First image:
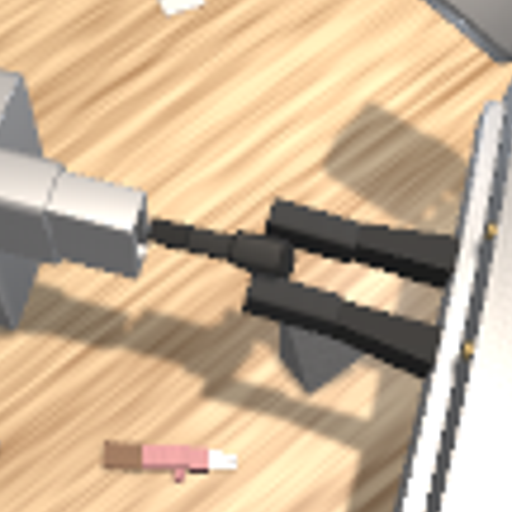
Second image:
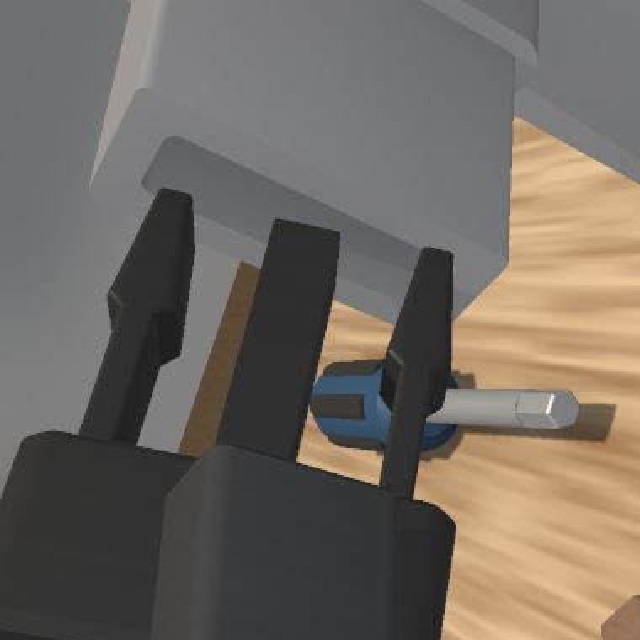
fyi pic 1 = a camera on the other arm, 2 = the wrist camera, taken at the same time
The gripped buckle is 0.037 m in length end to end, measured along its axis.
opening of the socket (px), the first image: (141, 237)
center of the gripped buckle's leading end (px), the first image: (158, 232)
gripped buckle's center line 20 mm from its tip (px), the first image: (229, 248)
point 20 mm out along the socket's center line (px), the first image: (212, 255)
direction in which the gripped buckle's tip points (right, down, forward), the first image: [-0.95, -0.23, 0.20]
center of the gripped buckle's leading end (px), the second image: (307, 250)
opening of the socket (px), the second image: (305, 229)
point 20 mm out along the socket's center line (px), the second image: (278, 442)
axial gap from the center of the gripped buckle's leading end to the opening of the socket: 4.1 mm
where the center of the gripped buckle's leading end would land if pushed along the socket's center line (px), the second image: (312, 209)
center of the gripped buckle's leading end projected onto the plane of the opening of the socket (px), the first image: (143, 228)

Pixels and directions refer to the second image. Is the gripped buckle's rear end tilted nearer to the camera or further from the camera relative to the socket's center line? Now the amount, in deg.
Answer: nearer, 2°

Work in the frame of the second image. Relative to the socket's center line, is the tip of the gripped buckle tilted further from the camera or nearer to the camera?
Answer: further

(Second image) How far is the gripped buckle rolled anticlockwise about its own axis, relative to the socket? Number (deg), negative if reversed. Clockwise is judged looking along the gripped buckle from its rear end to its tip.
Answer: 23

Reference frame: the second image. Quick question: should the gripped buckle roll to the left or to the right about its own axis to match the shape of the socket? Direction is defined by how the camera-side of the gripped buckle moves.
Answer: right

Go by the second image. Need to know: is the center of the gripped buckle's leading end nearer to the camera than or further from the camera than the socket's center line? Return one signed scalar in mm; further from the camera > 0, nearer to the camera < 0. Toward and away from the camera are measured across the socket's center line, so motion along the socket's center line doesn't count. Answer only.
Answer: -2.4

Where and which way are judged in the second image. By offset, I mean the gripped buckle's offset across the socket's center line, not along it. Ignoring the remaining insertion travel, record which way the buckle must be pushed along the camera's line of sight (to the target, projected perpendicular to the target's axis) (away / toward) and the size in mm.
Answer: Away, 2.4 mm

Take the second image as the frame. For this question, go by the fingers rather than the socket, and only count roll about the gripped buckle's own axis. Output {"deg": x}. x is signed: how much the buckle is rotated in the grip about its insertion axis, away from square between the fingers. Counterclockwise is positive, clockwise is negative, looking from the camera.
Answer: {"deg": 23}

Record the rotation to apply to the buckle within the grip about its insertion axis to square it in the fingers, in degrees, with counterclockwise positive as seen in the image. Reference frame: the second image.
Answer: -23°

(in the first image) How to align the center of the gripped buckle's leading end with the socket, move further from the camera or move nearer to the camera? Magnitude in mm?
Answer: nearer, 0.5 mm

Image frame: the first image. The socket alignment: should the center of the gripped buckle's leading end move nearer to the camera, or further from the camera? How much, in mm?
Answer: nearer, 0.5 mm
